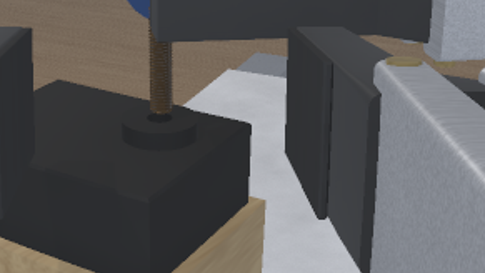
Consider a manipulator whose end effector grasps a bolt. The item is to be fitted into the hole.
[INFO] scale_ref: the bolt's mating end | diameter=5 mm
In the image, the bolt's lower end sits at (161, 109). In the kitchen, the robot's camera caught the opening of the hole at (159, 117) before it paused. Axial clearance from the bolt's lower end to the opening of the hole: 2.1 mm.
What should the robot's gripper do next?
It's lined up and straight, so slide it straight in.

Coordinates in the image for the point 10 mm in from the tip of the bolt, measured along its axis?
(160, 66)

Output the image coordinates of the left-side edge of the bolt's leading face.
(150, 109)

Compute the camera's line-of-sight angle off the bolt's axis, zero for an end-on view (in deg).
66

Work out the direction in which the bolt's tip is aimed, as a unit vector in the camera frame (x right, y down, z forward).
[0.01, 0.95, 0.30]

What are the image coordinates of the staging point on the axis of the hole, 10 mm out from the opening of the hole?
(159, 74)

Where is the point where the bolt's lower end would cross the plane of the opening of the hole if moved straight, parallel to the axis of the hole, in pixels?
(161, 118)

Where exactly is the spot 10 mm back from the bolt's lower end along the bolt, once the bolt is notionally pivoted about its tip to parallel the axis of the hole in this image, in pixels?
(161, 66)
